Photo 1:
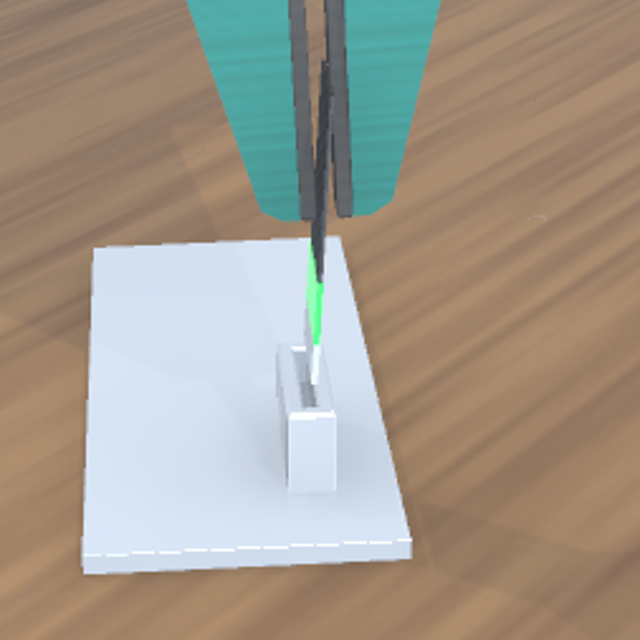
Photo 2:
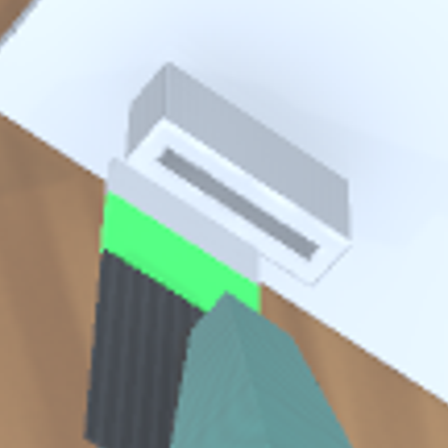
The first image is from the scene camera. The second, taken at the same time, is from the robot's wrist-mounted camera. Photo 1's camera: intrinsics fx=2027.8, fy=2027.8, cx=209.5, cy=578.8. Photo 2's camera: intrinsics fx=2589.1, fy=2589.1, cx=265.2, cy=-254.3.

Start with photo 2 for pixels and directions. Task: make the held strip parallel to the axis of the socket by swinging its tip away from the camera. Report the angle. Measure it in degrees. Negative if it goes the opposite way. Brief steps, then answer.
Tip at [185, 206]
10 mm back along its center line: [180, 298]
If it were straight, that would be at [180, 287]
The difference has a component of 11.2 px away from the camera
At about 12.95 px/mm, that's 11.2 / 12.95 = 0.9 mm
Its rear end leans asin(0.9 / 10) = 5° that way, so its tip points towards the camera
Answer: 5

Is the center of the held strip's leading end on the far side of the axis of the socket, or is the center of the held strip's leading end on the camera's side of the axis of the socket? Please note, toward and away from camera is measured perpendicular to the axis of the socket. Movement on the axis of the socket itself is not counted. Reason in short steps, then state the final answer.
Photo 2: tip at [185, 206], socket at [238, 207]
Photo 1: tip at [310, 359], socket at [305, 376]
Let g be the gap along the axis, d the offset away from photo 2's camera, and s the offset to the right in photo 2
s ≈ -3.7 mm
In photo 2 it looks 0.0 mm out along the axis: 0.53 g + 0.85 d + 0.02 s = 0.0
In photo 1 it looks 1.7 mm out along the axis: 0.9 g + 0.28 d + 0.34 s = 1.7
Solving: g = 4.0 mm, d = -2.4 mm
Answer: Camera's side

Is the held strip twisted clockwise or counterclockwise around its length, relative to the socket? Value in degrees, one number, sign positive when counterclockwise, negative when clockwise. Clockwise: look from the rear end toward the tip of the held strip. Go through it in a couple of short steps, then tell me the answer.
Across its tip, its midline runs from [111, 159] to [257, 252]
Matched to the socket, that would run from [110, 160] to [258, 251]
So it's rolled about 1° clockwise
Answer: -1

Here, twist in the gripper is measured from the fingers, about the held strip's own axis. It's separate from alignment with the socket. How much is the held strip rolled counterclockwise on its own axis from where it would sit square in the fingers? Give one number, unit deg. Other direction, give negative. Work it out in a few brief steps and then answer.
Across its tip, its midline runs from [111, 159] to [257, 252]
Square in the fingers, that would run from [111, 158] to [257, 253]
So it's rolled about 0°
Answer: 0

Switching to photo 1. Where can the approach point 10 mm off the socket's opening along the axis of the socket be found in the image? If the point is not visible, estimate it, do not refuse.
[304, 283]

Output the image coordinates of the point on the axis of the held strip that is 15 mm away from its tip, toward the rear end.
[319, 210]

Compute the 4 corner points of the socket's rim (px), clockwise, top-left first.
[294, 347], [307, 347], [317, 405], [304, 406]

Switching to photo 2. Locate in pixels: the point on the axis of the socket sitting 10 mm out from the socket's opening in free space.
[237, 286]

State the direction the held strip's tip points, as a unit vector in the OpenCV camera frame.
[0.00, -0.45, 0.89]

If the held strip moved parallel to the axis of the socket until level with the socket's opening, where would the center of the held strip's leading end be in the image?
[186, 176]

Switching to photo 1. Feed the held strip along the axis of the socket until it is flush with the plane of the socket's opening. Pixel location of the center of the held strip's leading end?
[310, 395]

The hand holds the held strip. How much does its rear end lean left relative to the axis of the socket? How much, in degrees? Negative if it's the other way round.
-4

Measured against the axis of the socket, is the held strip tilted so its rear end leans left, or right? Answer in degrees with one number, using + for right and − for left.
4
